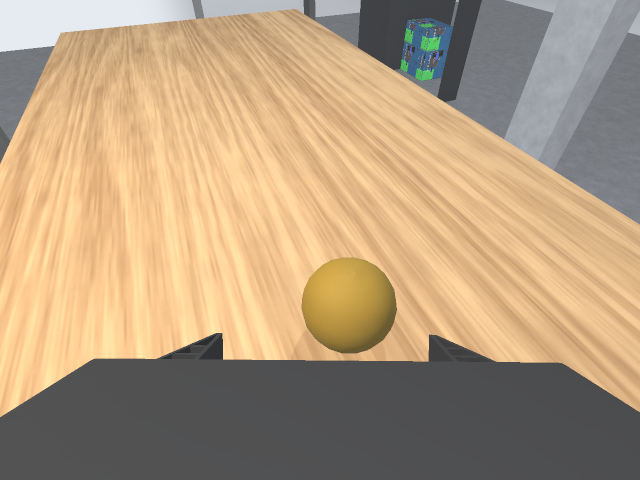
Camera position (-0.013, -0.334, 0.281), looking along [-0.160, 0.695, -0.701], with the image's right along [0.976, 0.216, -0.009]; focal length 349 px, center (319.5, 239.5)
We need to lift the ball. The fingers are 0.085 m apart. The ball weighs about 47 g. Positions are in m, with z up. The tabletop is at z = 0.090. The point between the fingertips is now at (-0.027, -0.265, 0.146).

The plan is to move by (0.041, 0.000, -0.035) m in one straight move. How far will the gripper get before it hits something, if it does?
All the way
